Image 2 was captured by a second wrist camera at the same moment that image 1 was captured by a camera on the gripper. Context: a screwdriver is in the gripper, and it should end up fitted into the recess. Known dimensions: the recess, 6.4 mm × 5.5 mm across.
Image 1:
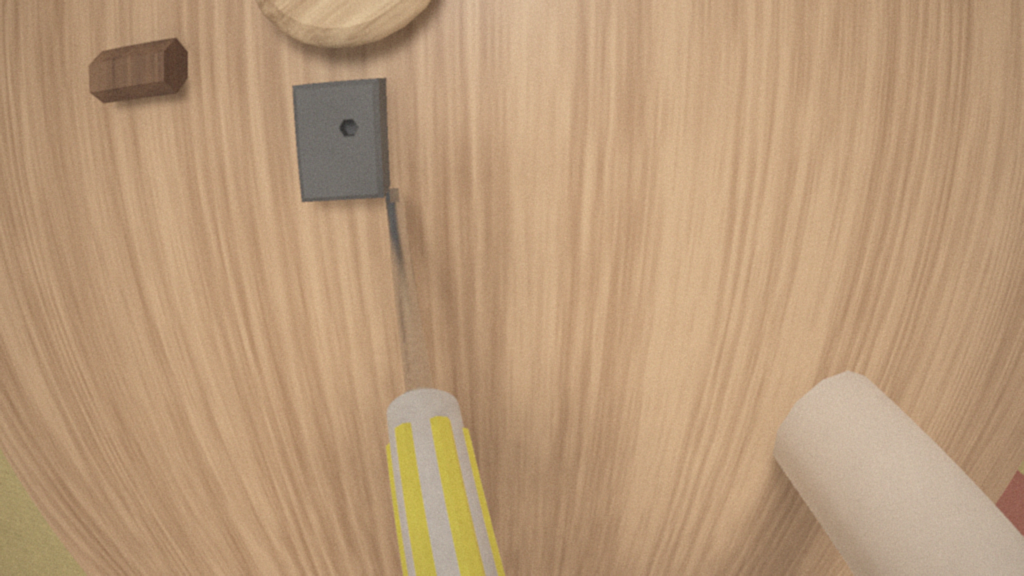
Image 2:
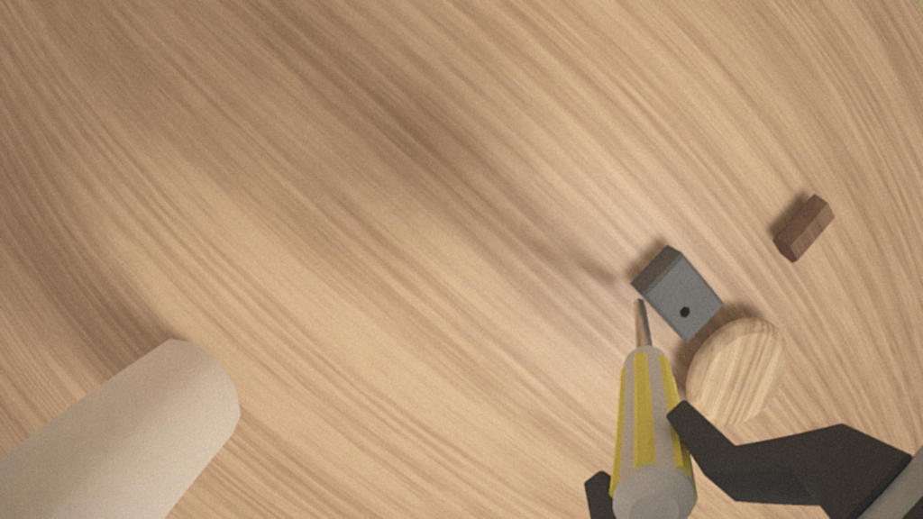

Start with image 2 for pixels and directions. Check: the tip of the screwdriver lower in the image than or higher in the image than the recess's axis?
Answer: Higher

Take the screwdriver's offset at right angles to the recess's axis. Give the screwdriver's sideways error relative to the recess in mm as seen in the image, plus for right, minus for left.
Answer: -26.5 mm

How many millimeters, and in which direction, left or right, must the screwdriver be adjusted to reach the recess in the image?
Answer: 26.5 mm, right

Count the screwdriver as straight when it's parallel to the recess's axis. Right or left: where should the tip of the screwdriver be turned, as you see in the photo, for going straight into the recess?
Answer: left

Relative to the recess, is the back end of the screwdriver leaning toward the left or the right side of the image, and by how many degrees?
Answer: Toward the left side, 17.2 degrees

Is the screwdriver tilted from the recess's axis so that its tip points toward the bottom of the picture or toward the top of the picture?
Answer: Down

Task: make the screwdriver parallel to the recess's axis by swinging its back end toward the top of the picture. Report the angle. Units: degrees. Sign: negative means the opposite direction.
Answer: -4.6
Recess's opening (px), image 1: [348, 128]
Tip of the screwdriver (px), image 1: [394, 194]
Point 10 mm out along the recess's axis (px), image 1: [342, 131]
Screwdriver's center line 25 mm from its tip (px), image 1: [398, 236]
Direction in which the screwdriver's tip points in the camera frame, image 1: [-0.24, -0.63, 0.73]
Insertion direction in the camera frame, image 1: [-0.11, -0.41, 0.90]
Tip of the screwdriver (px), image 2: [639, 303]
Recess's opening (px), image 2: [685, 312]
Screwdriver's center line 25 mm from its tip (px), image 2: [640, 316]
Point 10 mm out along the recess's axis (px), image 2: [692, 318]
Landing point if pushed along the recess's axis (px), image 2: [638, 303]
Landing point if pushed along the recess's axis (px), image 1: [394, 193]

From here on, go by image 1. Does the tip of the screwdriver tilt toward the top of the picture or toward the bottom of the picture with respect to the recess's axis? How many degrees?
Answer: 15.9 degrees up
